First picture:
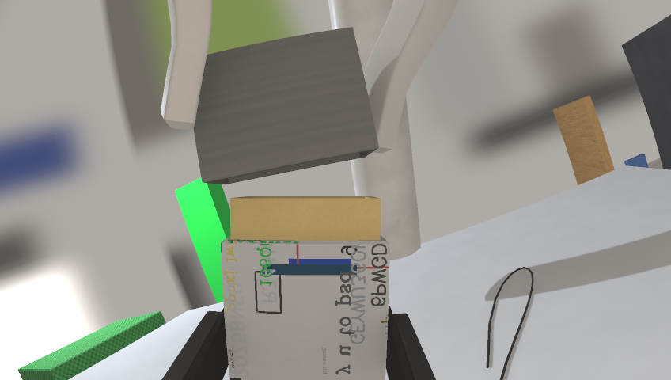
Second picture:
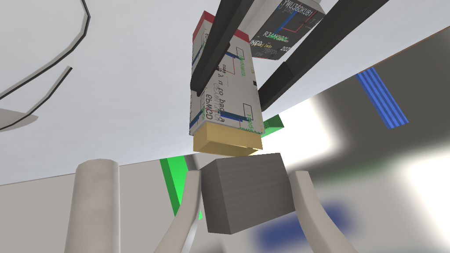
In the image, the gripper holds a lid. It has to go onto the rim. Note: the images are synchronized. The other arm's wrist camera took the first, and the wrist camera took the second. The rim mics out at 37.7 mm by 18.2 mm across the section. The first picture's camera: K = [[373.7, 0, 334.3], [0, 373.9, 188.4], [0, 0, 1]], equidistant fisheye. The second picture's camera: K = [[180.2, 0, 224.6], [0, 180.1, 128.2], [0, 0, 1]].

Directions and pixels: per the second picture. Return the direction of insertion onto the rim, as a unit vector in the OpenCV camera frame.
[-0.06, -0.89, 0.46]
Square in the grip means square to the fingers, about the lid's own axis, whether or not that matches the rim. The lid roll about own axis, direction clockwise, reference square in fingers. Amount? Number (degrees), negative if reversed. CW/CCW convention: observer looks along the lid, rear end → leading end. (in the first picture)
29
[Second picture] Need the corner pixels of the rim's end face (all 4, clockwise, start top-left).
(193, 151), (206, 139), (263, 149), (245, 158)
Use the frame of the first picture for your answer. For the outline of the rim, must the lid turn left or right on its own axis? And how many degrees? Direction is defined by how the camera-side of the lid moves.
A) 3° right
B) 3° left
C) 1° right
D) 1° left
B
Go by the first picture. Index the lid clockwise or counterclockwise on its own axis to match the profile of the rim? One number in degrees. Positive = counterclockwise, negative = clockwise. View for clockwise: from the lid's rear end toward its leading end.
-3
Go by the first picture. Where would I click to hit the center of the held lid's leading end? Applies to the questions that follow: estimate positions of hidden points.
(292, 168)
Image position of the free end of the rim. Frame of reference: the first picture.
(306, 197)
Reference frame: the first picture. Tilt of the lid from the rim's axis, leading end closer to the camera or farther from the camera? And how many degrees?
closer, 1°
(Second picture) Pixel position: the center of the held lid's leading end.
(239, 161)
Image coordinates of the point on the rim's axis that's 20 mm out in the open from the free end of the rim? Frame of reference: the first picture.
(306, 123)
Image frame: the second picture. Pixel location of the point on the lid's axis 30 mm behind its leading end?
(254, 219)
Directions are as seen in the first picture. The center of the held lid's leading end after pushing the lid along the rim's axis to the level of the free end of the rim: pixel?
(292, 197)
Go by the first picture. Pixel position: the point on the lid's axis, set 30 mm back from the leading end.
(272, 59)
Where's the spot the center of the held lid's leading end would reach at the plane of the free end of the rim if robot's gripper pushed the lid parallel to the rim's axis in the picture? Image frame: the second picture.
(238, 148)
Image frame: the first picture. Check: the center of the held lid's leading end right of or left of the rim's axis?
left
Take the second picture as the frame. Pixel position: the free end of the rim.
(228, 150)
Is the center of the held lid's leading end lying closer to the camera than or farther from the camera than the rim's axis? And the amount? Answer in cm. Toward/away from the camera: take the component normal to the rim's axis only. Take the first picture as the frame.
closer, 0.5 cm
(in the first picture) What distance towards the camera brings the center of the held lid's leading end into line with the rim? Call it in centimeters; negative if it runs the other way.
-0.5
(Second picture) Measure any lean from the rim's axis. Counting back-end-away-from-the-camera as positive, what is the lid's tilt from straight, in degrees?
7 degrees
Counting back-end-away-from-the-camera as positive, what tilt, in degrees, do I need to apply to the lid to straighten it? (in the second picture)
-7 degrees
